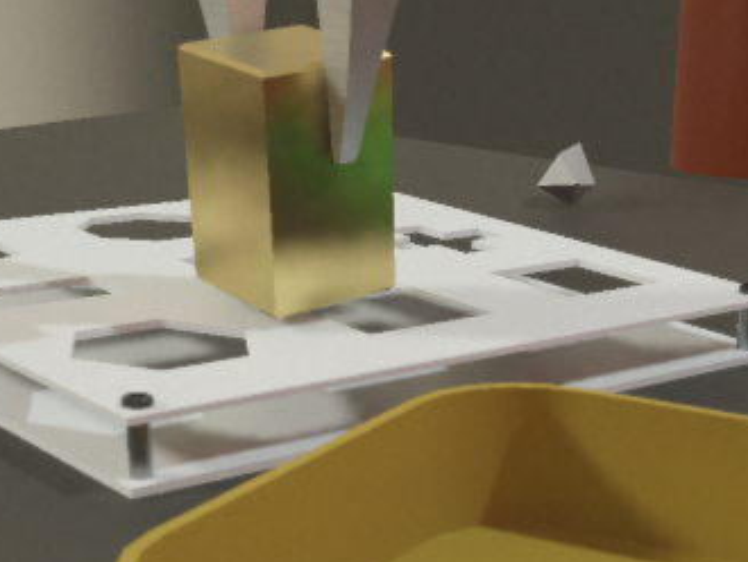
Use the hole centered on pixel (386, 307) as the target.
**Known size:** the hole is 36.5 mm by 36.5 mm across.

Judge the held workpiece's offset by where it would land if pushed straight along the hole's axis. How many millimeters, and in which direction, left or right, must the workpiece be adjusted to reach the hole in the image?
22 mm, right
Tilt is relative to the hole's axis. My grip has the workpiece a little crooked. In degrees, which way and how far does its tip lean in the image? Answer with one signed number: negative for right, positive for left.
-2°
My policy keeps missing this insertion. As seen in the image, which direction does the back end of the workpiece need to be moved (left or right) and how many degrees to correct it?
Right, 2 degrees
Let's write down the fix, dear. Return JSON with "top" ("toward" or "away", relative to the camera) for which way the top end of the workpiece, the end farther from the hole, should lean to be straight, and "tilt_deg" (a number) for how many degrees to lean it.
{"top": "away", "tilt_deg": 7}
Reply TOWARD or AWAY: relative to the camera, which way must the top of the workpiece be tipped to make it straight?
AWAY
